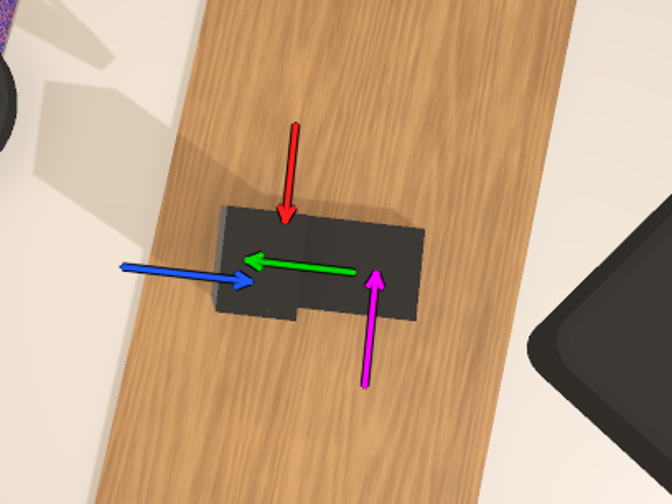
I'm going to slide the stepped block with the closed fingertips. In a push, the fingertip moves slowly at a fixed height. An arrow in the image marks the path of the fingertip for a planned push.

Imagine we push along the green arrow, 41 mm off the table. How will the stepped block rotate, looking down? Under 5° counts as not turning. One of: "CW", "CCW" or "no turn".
no turn
